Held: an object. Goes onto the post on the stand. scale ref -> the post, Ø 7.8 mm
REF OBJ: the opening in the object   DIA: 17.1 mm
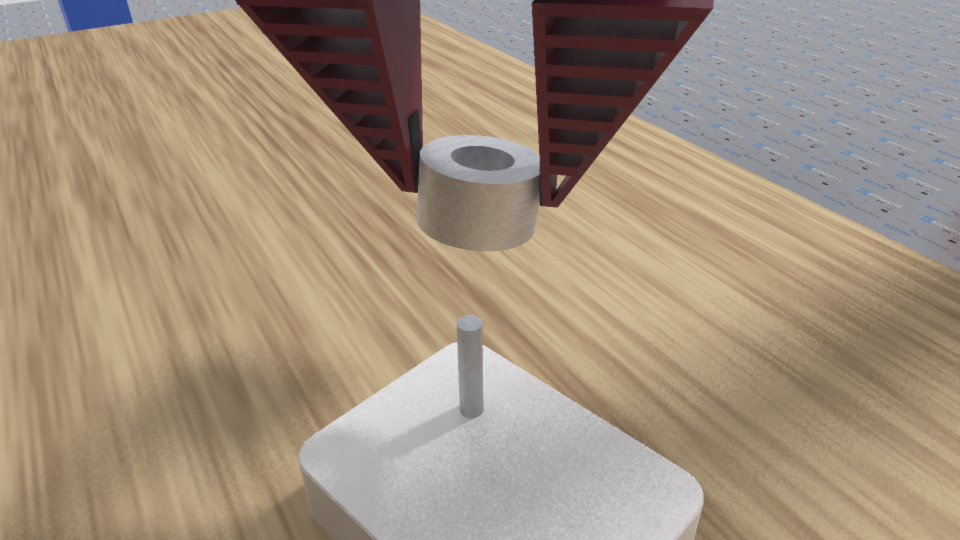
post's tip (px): (469, 322)
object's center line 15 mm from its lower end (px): (481, 172)
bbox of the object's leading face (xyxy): [416, 196, 535, 252]
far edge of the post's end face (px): (469, 314)
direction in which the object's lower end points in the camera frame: [-0.10, 0.85, 0.51]
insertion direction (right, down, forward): [0.01, 0.82, 0.57]
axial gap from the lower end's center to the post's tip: 32 mm
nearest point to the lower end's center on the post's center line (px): (467, 230)
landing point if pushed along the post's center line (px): (477, 314)
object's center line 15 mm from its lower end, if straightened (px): (475, 173)

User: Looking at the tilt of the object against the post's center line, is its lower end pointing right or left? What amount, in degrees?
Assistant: left, 6.2°

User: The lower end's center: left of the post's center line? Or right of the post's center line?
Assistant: right

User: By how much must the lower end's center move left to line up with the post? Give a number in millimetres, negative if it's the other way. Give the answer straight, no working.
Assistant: 2

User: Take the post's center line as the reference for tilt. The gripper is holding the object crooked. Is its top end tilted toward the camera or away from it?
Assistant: away

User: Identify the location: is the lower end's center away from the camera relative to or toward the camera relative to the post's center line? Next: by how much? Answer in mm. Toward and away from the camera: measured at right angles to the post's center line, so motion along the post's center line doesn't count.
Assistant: away, 4 mm
